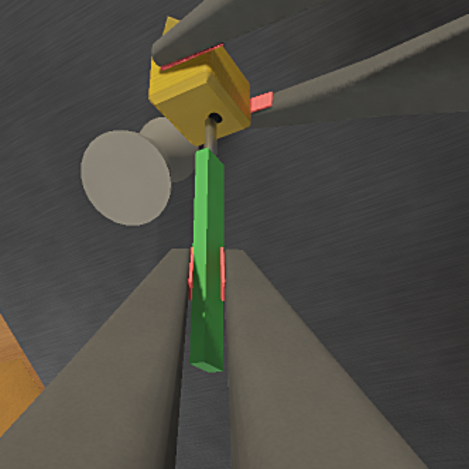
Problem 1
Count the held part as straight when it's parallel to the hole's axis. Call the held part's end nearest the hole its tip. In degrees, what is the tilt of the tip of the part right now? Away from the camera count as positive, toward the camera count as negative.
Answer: -2.0°

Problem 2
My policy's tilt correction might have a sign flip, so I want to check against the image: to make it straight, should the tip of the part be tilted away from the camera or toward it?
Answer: The tip should be tilted away from the camera.

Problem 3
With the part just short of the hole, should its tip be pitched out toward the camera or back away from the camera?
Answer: Back away from the camera

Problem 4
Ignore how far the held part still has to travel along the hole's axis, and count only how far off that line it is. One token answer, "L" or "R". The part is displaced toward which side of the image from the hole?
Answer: L

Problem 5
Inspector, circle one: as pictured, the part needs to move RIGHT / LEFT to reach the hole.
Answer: Right

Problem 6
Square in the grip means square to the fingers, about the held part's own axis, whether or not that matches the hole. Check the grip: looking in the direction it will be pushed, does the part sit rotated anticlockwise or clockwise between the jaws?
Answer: It sits rotated anticlockwise between the jaws.

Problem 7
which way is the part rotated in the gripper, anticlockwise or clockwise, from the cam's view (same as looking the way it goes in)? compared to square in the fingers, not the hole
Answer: anticlockwise

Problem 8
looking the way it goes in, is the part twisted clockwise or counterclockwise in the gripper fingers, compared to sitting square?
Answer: counterclockwise

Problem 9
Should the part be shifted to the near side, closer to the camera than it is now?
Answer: Yes

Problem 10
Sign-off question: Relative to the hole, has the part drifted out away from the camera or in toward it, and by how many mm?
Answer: Out away from the camera, 2 mm

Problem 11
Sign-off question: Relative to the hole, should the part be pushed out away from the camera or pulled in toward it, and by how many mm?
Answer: In toward the camera, 2 mm
